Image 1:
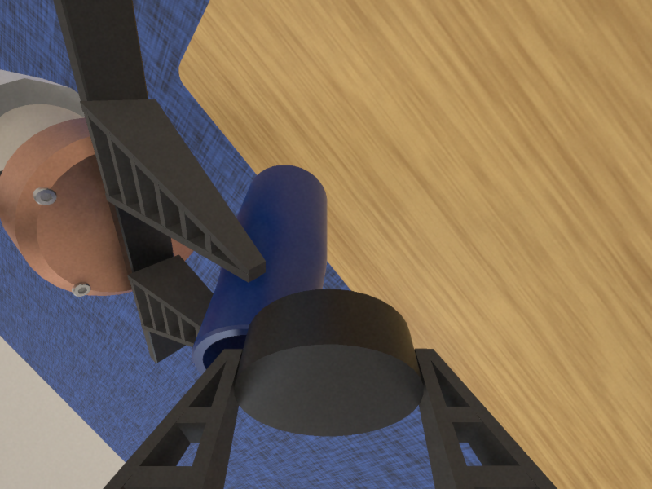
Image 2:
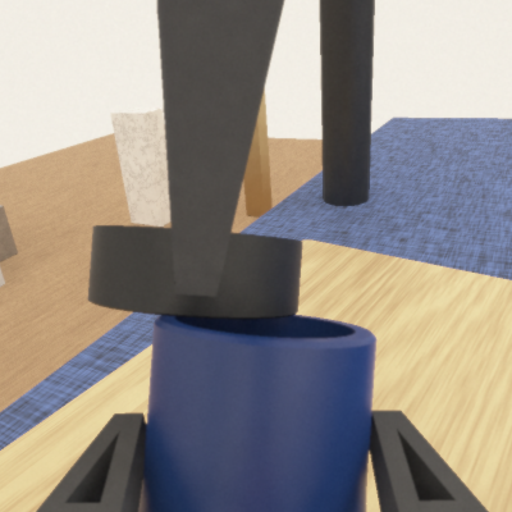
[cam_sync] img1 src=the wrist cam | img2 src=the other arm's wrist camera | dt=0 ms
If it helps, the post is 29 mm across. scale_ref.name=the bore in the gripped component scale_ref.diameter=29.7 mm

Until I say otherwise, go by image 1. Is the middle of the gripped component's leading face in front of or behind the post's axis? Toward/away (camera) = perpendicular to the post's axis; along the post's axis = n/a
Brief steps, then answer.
Image 1: leading end at (328, 343), post at (255, 366)
Image 2: leading end at (194, 304), post at (264, 322)
Let g be the gap along the axis, d the offset away from image 1's camera, and s the offset to the right in image 1
s ≈ 15.3 mm
In image 1 it looks -6.1 mm out along the axis: 0.87 g + 0.49 d - 0.06 s = -6.1
In image 2 it looks -11.6 mm across the axis (right is positive): 1.0 d - 0.04 s = -11.6
Solving: g = 0.2 mm, d = -11.0 mm
Answer: In front
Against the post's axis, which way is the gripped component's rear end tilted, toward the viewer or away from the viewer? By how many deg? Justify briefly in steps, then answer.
If it were straight, the gripped component would be seen about 56° from end-on
It's seen about 56° from end-on
Its rear end leans 56 - 56 = 0°
Answer: 0°
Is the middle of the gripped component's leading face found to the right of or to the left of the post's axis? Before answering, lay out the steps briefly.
Leading end at (328, 343), post at (255, 366)
Gap along the axis ≈ 0.1 mm
Pushed straight on, it lands at (328, 343)
Its miss has a component of 69.7 px to the right
Scale that way ≈ 4.56 px/mm
Offset = 69.7 / 4.56 = 15.3 mm
Answer: Right
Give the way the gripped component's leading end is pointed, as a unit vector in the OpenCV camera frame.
[0.00, -0.62, 0.79]
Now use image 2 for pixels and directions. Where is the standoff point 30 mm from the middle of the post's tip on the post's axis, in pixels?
(280, 98)
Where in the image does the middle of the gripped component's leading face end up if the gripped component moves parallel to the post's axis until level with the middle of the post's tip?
(194, 305)
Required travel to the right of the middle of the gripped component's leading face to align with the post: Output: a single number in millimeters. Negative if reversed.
10.4
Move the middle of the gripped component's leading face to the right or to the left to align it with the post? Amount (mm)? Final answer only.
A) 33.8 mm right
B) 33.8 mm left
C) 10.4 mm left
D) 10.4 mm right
D
